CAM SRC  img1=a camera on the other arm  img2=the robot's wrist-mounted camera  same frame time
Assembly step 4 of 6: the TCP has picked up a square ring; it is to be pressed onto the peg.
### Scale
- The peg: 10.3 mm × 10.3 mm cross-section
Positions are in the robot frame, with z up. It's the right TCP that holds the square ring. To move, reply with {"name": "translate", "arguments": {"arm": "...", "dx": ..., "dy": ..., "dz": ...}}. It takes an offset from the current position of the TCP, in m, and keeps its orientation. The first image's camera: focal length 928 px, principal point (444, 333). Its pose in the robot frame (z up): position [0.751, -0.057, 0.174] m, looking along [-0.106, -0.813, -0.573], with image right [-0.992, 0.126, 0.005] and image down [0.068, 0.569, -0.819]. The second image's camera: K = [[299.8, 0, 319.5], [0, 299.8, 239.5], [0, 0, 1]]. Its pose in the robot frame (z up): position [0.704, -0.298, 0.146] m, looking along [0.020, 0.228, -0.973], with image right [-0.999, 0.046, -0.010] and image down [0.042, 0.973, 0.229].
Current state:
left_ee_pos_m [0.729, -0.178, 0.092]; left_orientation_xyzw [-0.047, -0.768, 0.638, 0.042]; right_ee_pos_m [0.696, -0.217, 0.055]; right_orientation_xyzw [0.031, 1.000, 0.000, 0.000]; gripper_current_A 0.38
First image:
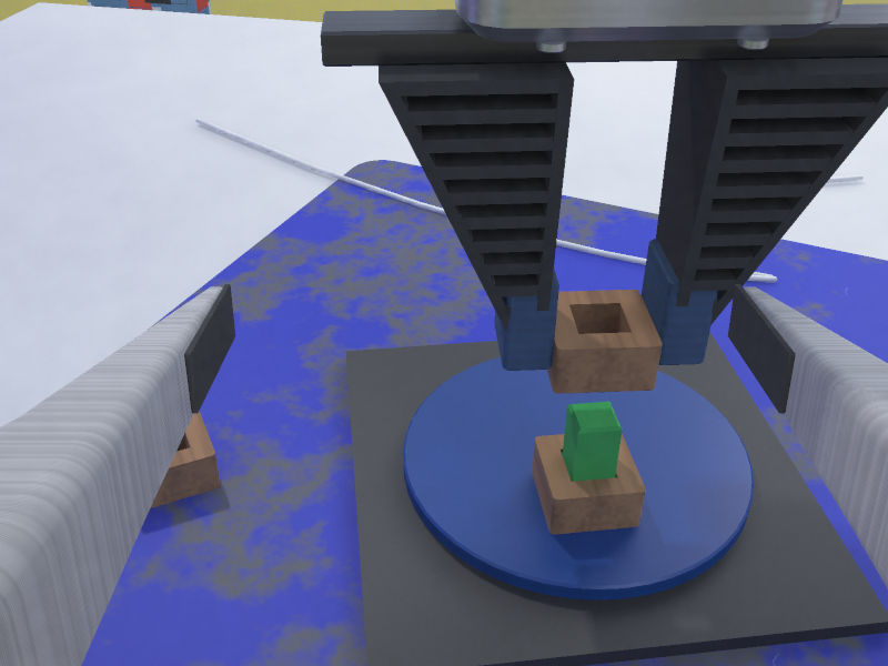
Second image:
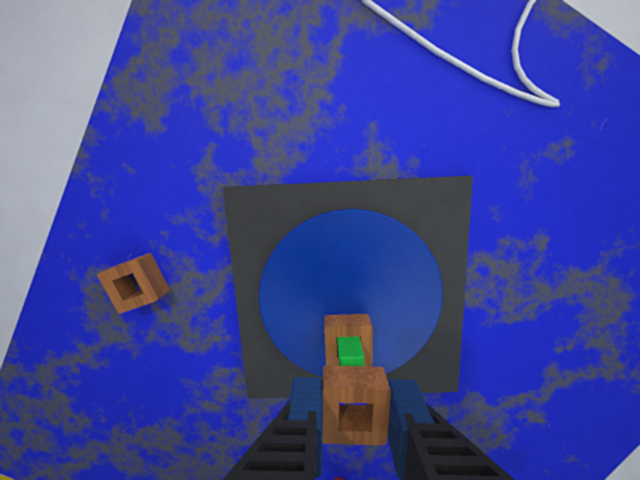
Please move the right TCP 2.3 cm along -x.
{"name": "translate", "arguments": {"arm": "right", "dx": -0.023, "dy": 0.000, "dz": 0.000}}
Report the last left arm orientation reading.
[-0.047, -0.768, 0.638, 0.042]
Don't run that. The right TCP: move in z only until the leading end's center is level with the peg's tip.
{"name": "translate", "arguments": {"arm": "right", "dx": 0.000, "dy": 0.000, "dz": -0.015}}
